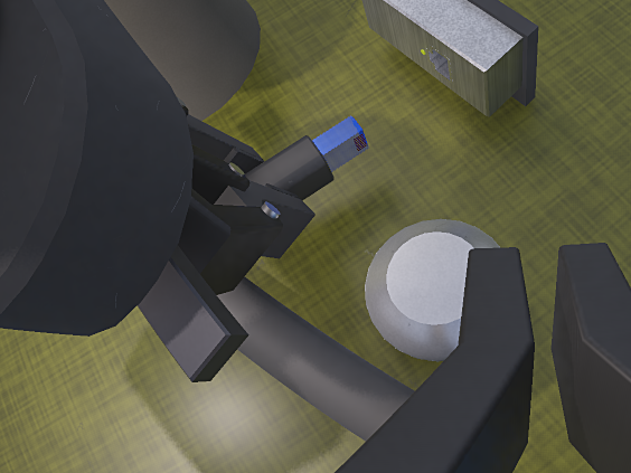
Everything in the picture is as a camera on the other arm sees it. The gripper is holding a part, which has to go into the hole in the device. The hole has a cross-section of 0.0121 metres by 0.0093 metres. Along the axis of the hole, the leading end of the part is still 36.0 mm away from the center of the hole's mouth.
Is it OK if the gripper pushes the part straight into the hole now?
Not yet. Tilt the part's back end 8.1° down in the image and 4.0° towards the camera, pivoting on its tip. Move the part 0.9 mm down in the image. Then slide it straight in.
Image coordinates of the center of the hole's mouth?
(441, 64)
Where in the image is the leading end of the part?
(360, 131)
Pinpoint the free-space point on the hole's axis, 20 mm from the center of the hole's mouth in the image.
(398, 102)
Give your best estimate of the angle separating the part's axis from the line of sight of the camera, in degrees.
81.4°
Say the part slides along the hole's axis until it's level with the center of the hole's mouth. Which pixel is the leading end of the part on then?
(439, 62)
